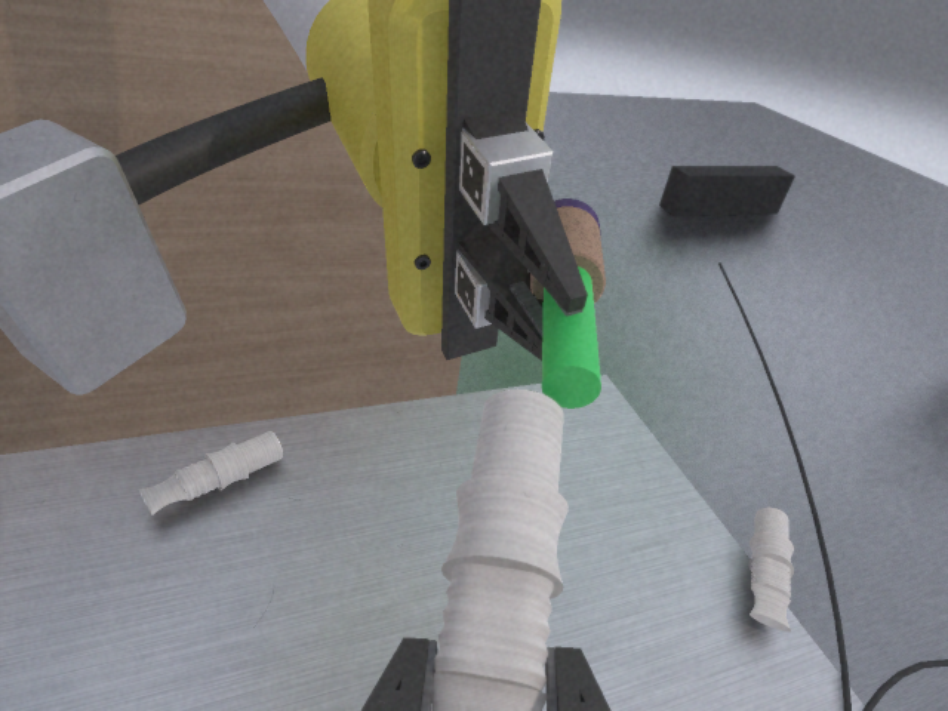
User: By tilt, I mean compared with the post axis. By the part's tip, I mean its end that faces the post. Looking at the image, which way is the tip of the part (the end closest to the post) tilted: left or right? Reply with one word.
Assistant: right

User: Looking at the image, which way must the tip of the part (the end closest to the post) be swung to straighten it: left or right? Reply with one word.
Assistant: left

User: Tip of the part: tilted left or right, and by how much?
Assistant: Right by 4.3°

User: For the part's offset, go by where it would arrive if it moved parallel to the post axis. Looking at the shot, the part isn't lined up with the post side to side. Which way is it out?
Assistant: Left

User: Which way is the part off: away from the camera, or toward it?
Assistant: away

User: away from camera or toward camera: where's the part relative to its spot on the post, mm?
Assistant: away from camera, 5.9 mm

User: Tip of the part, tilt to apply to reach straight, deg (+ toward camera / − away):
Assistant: -9.2°
